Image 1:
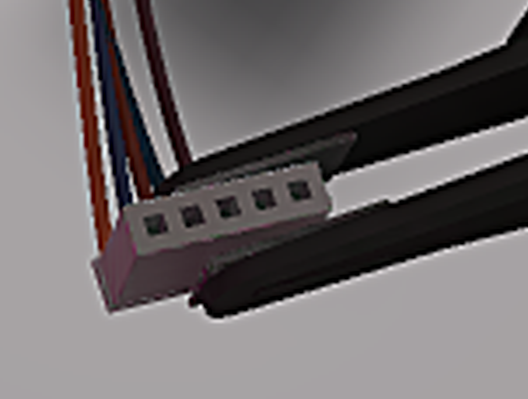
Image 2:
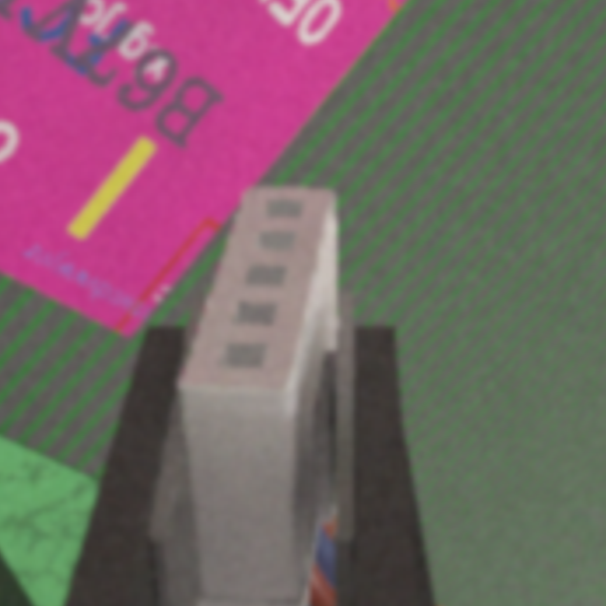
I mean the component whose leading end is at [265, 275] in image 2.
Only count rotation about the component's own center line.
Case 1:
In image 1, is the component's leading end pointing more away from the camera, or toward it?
Toward
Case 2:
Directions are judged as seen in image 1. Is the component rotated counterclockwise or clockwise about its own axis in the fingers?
Clockwise
